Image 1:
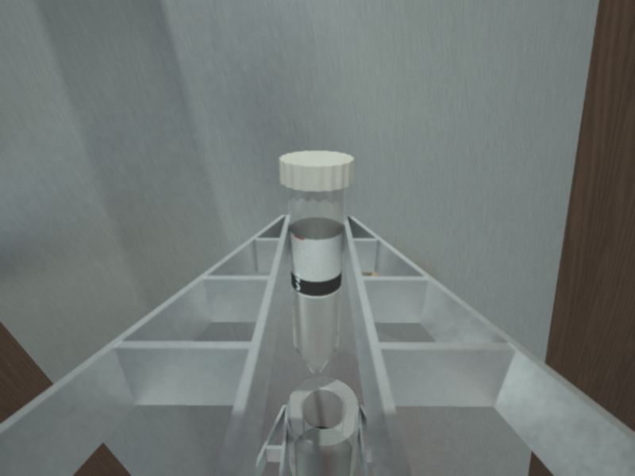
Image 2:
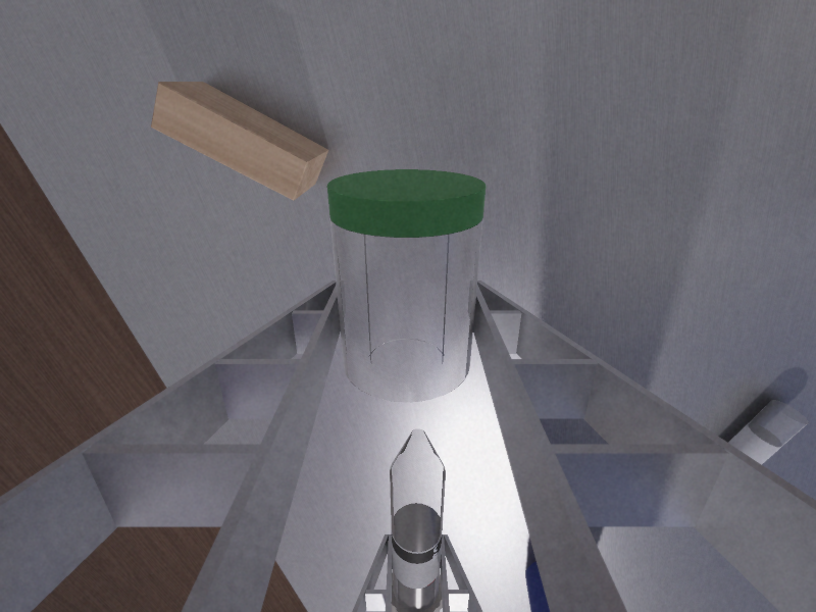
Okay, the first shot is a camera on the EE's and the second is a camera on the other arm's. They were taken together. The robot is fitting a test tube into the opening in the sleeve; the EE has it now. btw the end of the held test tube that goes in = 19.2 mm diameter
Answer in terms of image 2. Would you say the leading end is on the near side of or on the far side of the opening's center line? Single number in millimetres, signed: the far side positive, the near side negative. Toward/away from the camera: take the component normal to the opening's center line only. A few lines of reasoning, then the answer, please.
Image 2: leading end at x=418, y=434, opening at x=406, y=360
Image 1: leading end at x=316, y=369, opening at x=323, y=407
Let g be the gap along the axis, d the offset away from image 2's camera, and s the offset to the right in image 2
s ≈ 3.7 mm
In image 2 it looks 23.4 mm out along the axis: 0.81 g - 0.58 d + 0.01 s = 23.4
In image 1 it looks 14.8 mm out along the axis: 0.58 g + 0.81 d - 0.04 s = 14.8
Solving: g = 27.8 mm, d = -1.5 mm
So: -1.5
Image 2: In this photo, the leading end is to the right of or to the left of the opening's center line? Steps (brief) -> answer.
Leading end at x=418, y=434, opening at x=406, y=360
Gap along the axis ≈ 27.8 mm
Pushed straight in, it lands at x=419, y=363
Its miss has a component of 12.6 px right
Scale that way ≈ 3.44 px/mm
Offset = 12.6 / 3.44 = 3.7 mm
So: right
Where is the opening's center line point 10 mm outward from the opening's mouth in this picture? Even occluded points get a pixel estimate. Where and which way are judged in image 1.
x=323, y=393
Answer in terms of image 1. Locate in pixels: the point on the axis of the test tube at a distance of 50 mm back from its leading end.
x=316, y=277
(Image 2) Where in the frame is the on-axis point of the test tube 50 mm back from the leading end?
x=416, y=530
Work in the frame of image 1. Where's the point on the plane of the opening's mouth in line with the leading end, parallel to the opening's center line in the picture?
x=315, y=409
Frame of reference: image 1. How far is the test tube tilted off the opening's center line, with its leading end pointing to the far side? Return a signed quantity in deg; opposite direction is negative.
0
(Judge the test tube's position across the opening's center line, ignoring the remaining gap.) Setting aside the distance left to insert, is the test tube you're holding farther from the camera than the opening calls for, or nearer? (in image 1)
Nearer
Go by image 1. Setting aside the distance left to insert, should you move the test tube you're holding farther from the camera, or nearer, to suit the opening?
Farther
